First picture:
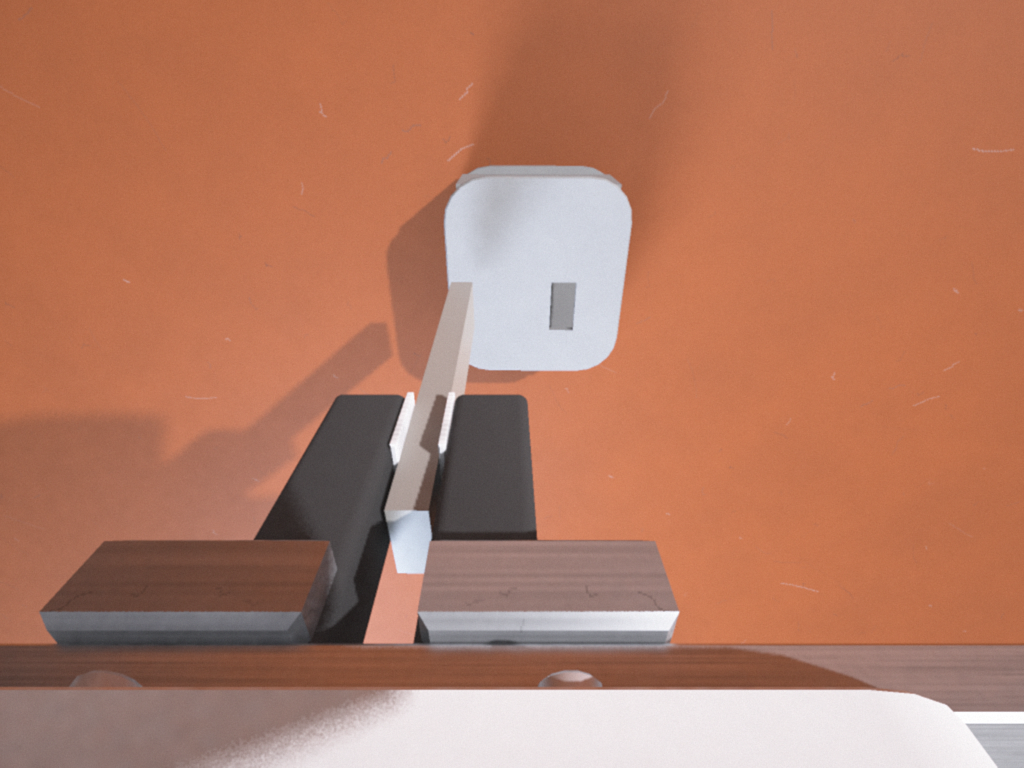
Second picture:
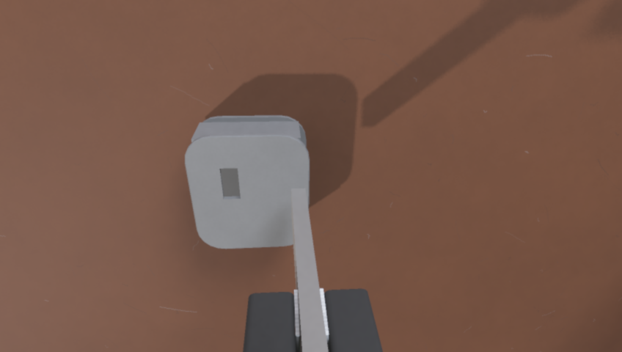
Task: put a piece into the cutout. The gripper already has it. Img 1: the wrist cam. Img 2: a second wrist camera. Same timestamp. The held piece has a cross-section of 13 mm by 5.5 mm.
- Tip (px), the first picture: [463, 305]
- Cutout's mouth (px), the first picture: [562, 307]
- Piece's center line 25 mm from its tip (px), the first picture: [452, 353]
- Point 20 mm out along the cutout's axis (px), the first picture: [569, 337]
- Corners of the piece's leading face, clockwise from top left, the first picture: [451, 282], [472, 282], [474, 327], [454, 327]
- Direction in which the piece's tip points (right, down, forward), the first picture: [0.02, -0.55, 0.83]
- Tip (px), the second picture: [298, 202]
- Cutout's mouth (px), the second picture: [230, 184]
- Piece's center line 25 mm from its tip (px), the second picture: [302, 240]
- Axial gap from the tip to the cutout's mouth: 9 mm
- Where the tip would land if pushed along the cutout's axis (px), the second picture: [297, 190]
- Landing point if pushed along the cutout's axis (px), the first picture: [466, 292]

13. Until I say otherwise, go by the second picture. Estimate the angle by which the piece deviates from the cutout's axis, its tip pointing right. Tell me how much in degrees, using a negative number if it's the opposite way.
+0.3

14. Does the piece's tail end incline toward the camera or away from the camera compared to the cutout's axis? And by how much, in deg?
2.8° toward

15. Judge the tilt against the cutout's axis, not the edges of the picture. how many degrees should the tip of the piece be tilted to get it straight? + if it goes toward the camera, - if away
+2.8°

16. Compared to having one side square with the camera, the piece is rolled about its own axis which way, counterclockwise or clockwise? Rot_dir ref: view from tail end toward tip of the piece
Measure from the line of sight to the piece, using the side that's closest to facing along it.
Clockwise

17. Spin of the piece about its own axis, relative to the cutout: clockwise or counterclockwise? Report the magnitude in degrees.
0.0°

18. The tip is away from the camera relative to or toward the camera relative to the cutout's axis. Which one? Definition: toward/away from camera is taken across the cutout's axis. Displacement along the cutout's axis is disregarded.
Away

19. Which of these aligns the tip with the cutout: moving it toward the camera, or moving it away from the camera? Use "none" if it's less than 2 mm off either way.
none

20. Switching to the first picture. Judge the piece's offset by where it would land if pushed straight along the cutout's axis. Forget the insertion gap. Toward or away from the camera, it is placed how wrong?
Too much toward the camera

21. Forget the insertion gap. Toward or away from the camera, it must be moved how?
Away from the camera
